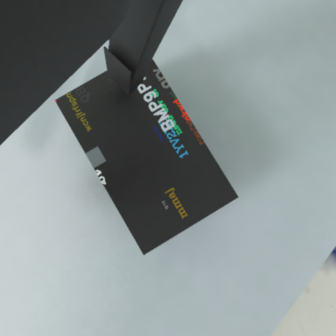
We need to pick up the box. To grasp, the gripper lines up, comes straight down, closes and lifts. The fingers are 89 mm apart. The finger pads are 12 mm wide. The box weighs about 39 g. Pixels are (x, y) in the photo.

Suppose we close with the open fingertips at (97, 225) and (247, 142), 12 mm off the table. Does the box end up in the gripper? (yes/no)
yes
